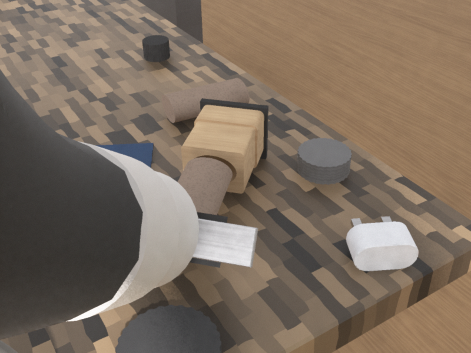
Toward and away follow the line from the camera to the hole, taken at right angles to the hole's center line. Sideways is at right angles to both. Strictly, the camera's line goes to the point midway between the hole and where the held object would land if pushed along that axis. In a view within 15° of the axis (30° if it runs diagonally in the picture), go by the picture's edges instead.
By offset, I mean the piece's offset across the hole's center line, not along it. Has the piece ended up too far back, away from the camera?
No
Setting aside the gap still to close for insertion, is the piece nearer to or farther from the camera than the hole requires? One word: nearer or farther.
nearer
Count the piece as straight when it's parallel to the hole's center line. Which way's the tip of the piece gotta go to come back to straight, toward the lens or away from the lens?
Away
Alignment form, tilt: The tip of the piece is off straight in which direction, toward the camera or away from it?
The tip is off straight by 4° toward the camera.
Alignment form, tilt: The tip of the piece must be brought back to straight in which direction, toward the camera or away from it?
The tip must be brought back 4° away from the camera.
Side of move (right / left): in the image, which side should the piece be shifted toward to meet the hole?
Right
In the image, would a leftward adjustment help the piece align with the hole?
No
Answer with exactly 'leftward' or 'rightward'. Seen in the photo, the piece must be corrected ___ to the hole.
rightward
